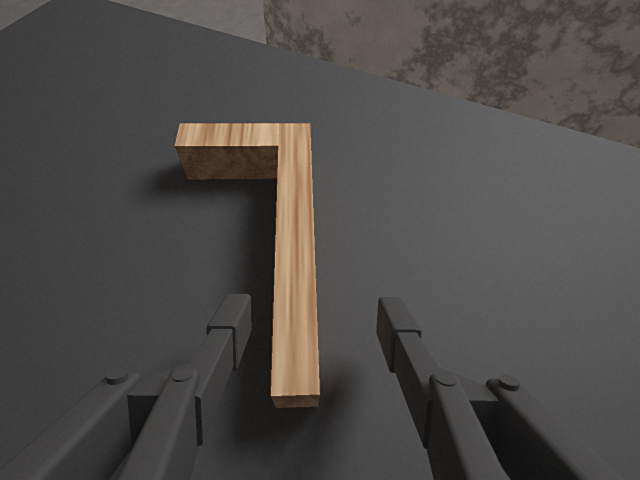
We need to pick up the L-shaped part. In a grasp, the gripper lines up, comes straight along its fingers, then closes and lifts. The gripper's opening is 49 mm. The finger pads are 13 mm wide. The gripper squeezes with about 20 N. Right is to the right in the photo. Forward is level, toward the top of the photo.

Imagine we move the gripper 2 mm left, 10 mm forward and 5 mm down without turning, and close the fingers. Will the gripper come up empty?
No.

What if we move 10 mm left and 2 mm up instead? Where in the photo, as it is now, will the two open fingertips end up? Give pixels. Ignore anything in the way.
[224, 311] and [351, 314]

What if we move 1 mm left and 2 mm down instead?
[250, 315] and [374, 318]
